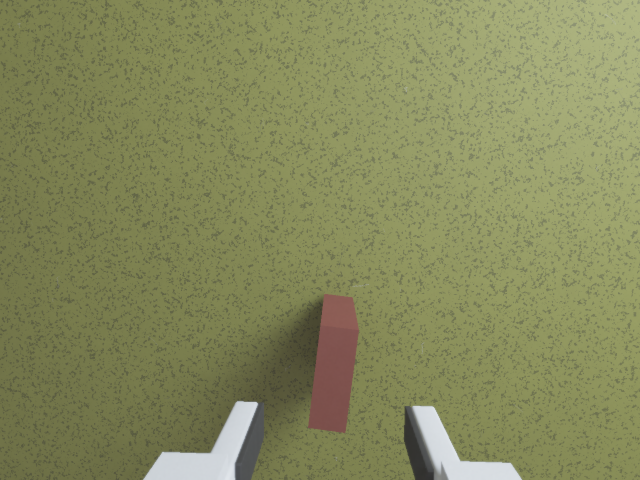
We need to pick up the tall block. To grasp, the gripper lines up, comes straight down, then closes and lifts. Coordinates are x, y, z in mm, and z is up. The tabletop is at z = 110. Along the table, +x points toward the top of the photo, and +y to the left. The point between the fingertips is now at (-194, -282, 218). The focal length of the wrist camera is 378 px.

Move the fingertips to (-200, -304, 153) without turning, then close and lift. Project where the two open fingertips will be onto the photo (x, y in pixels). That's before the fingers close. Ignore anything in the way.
(325, 366) and (423, 368)

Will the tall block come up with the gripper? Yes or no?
No
